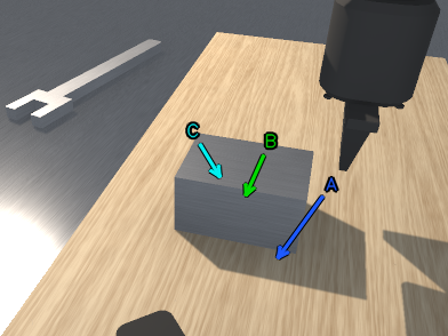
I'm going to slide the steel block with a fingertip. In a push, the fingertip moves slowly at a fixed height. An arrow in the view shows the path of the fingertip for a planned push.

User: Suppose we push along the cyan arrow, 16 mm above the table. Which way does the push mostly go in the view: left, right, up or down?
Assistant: down

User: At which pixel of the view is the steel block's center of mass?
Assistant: (244, 190)

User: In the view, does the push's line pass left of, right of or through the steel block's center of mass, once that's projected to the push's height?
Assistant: Left of it

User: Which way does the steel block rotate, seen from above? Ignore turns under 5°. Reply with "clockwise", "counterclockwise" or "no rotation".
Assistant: counterclockwise
